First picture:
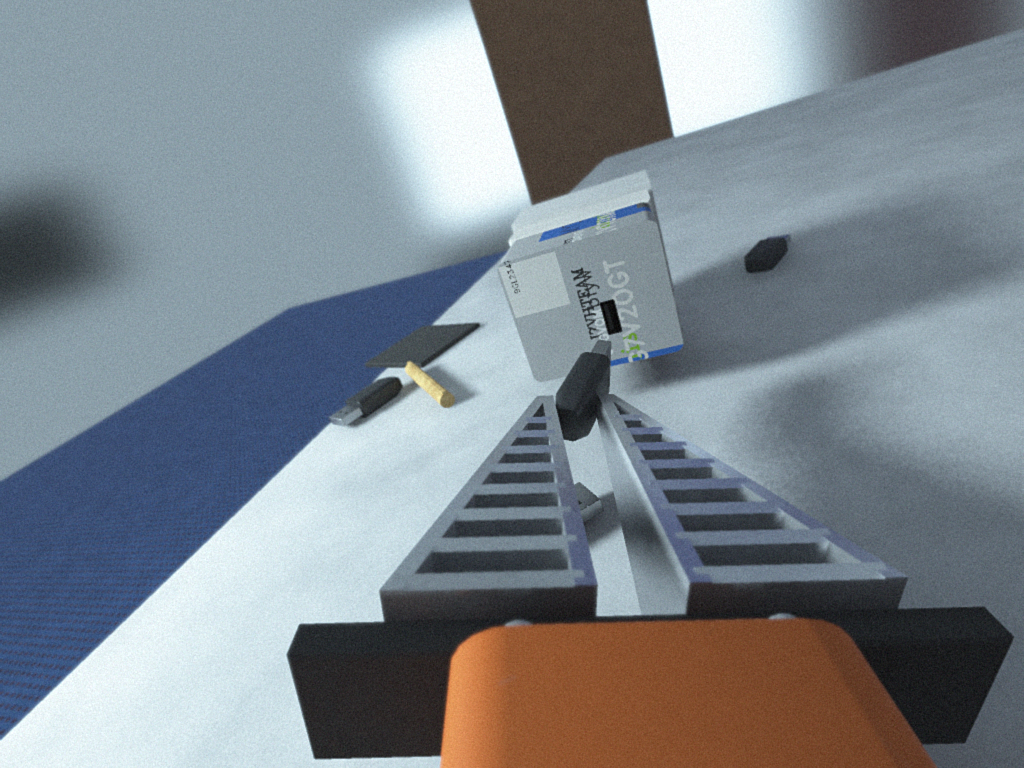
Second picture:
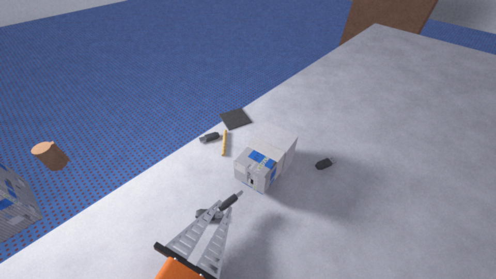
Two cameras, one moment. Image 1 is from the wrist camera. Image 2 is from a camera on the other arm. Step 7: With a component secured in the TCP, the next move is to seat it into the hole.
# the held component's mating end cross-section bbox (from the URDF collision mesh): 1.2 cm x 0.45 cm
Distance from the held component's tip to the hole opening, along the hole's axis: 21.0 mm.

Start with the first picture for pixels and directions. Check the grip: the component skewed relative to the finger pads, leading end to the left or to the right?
right

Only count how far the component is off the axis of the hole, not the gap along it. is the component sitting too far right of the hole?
no

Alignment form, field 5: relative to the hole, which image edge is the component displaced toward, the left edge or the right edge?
Left edge

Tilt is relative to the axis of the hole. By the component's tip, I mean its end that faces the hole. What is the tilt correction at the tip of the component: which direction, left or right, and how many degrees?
Left, 14°

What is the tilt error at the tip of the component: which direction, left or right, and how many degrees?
Right, 14°

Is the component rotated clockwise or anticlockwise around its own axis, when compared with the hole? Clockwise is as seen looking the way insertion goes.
clockwise

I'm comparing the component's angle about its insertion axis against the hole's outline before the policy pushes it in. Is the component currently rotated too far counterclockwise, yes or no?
No.

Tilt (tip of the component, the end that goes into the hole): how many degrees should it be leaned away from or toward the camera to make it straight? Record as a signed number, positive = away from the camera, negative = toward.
3°

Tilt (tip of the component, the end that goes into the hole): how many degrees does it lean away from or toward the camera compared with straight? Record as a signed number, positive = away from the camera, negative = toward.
-3°

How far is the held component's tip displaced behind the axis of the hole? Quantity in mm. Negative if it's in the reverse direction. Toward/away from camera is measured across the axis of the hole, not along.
+6

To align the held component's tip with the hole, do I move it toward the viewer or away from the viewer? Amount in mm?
6 mm toward
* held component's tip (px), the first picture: (604, 356)
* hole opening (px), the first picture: (611, 317)
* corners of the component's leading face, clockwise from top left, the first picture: (598, 338), (611, 340), (610, 373), (596, 371)
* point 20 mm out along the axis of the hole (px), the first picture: (611, 339)
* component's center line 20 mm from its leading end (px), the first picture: (587, 387)
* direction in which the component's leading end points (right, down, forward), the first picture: [0.37, -0.48, 0.79]
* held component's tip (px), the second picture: (242, 192)
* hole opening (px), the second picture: (251, 181)
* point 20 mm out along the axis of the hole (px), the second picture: (244, 191)
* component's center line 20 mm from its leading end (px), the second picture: (231, 200)
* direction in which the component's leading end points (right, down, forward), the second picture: [0.75, -0.47, 0.46]
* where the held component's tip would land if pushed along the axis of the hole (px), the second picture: (249, 182)
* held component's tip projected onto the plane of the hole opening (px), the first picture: (604, 332)
